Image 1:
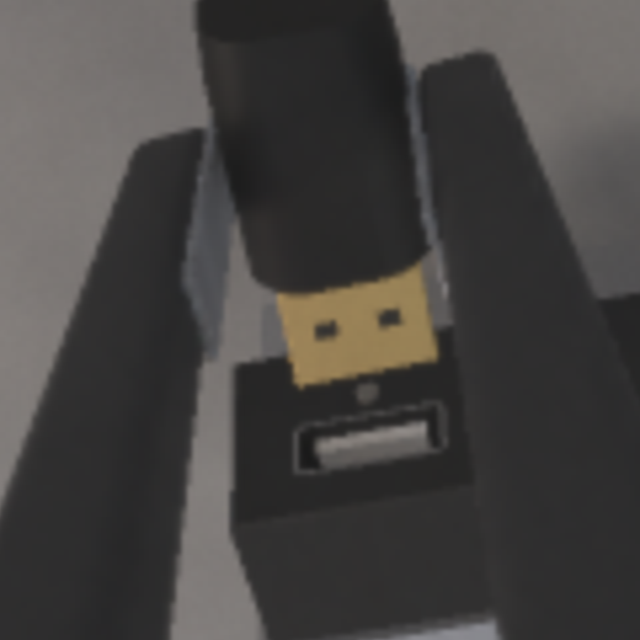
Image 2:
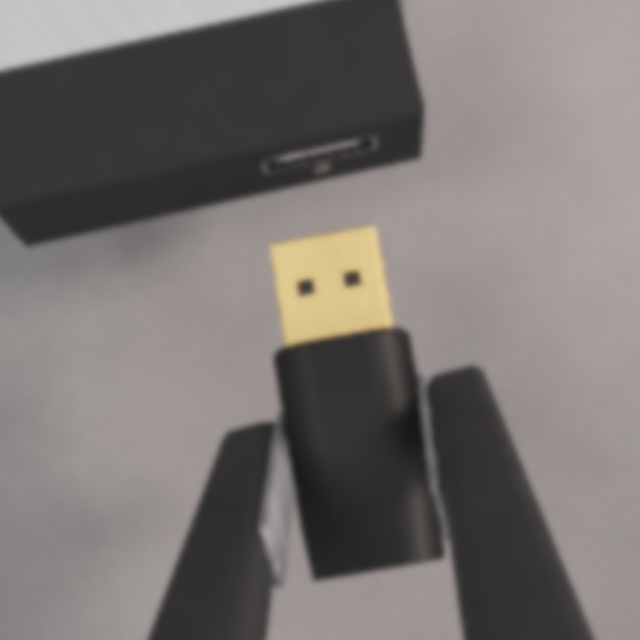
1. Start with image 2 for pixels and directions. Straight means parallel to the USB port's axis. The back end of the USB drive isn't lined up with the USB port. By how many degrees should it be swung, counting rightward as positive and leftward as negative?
+3°
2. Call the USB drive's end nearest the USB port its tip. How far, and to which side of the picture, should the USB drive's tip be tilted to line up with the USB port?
3° to the left
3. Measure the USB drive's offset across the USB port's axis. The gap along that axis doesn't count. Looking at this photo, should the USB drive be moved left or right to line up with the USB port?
It should be moved right.
